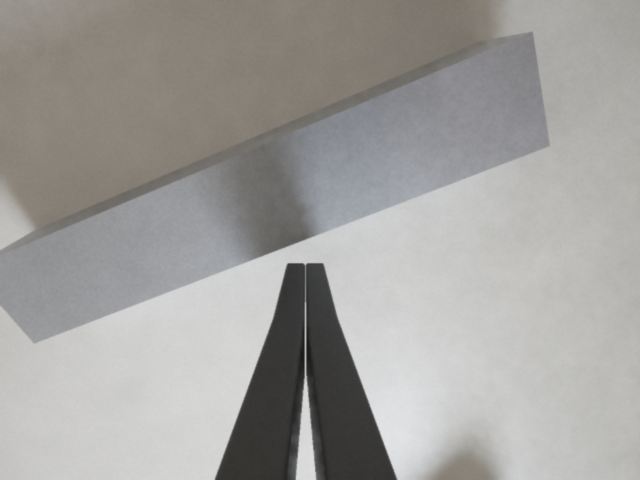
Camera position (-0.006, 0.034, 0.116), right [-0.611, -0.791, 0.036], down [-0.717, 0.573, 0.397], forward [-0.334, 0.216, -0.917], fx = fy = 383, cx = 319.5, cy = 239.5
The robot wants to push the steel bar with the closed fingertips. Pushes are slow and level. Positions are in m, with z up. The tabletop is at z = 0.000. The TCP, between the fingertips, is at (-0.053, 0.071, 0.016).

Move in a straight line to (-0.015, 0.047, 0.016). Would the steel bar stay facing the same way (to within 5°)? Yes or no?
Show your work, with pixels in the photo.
The push goes from (305, 289) to (286, 139).
In the photo, it goes mostly up.
The center of mass is at (254, 194).
The push's line passes right of the center of mass.
Pushing up, right of the center of mass, turns it counterclockwise.
Answer: No
